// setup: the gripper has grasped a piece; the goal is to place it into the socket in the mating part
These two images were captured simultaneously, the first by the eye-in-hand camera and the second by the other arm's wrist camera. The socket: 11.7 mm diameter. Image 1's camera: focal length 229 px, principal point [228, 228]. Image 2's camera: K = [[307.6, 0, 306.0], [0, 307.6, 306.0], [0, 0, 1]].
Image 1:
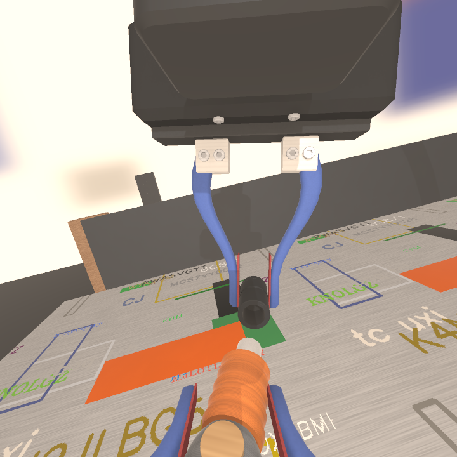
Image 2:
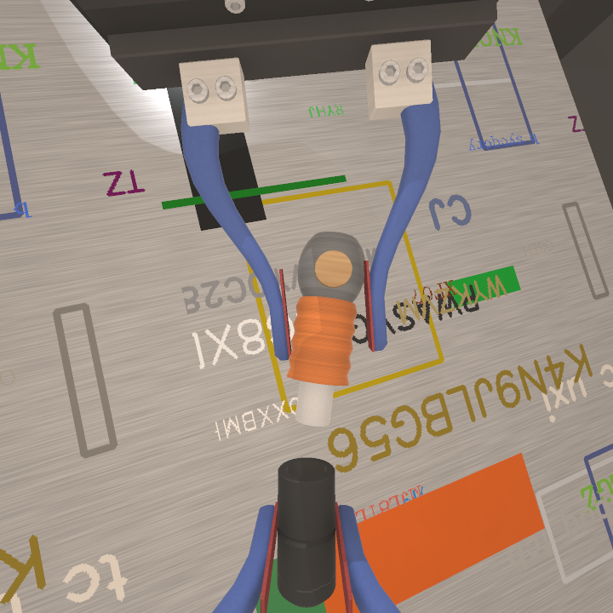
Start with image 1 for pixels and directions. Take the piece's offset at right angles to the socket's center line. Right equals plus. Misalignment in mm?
-2 mm

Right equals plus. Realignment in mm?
2 mm

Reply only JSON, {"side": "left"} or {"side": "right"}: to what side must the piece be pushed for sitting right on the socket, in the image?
{"side": "right"}

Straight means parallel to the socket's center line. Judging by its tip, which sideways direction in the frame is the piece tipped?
Right

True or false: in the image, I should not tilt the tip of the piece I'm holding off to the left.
False

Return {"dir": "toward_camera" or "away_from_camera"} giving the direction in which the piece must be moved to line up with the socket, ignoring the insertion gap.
{"dir": "toward_camera"}

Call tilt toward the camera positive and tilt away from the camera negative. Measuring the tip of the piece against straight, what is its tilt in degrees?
+2°

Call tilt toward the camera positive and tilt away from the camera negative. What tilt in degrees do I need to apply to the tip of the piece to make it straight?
-2°

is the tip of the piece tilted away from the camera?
no
